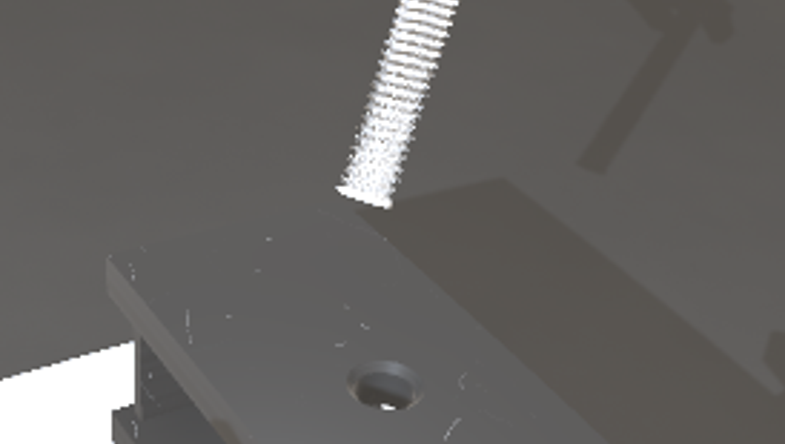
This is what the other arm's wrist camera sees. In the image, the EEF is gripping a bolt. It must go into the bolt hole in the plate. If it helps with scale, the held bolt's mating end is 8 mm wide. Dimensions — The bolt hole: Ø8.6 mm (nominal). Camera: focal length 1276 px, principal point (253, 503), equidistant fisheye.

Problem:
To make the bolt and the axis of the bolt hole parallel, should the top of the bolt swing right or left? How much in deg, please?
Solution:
11° left
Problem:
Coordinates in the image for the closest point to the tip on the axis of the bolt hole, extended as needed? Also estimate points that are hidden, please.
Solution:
(405, 244)
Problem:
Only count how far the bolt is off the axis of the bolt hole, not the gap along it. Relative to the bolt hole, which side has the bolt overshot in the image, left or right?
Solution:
Left
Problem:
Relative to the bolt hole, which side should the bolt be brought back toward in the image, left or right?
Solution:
Right
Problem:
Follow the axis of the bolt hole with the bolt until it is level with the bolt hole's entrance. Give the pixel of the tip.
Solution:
(348, 336)
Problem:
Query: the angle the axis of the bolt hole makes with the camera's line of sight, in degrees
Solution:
52
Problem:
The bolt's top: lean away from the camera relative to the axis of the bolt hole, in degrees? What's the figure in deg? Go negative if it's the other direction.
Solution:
27
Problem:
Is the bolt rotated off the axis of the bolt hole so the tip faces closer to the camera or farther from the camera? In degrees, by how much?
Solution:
27° closer
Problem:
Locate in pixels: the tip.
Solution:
(363, 199)
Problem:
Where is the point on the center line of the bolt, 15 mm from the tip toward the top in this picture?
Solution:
(398, 94)
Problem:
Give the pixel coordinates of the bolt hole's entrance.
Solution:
(385, 384)
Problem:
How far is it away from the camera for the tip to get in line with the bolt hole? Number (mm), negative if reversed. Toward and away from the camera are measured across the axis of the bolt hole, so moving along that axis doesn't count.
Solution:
-10.3
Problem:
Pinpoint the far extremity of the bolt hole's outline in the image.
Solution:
(387, 366)
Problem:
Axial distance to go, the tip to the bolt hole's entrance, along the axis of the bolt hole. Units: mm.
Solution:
23.0 mm
